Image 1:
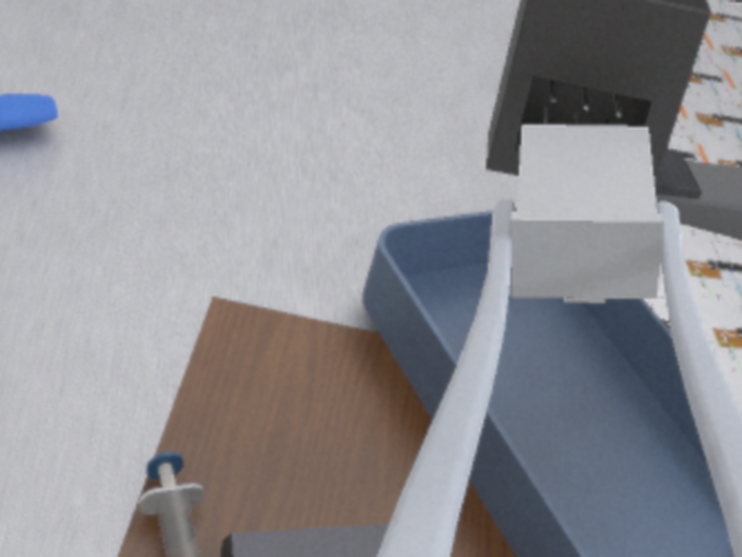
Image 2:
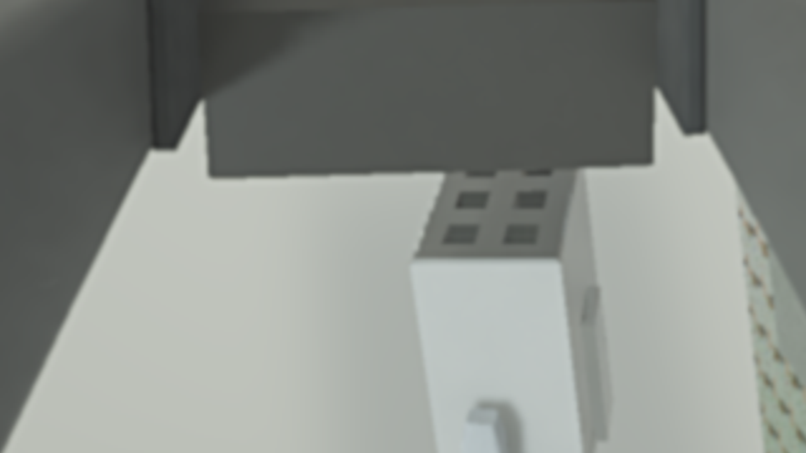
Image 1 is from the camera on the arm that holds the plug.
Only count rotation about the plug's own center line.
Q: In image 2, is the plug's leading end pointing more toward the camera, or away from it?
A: toward
